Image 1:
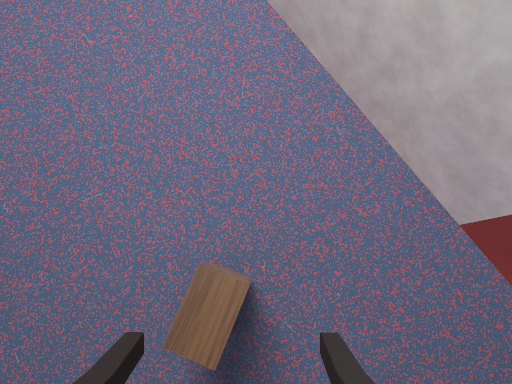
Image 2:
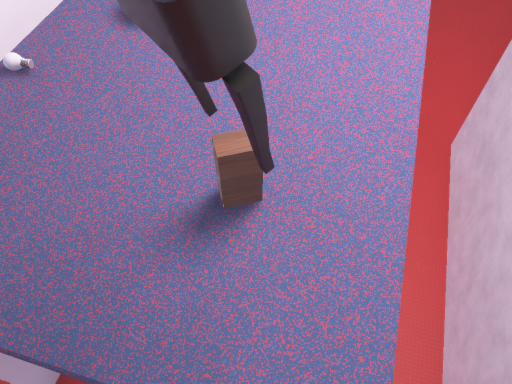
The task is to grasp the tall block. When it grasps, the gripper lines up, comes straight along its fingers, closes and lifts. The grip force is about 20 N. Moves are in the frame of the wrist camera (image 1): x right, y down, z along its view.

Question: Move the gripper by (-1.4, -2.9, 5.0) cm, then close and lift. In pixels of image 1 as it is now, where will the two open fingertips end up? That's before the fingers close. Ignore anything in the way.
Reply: (148, 249) and (276, 249)

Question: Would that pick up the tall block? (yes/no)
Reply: no
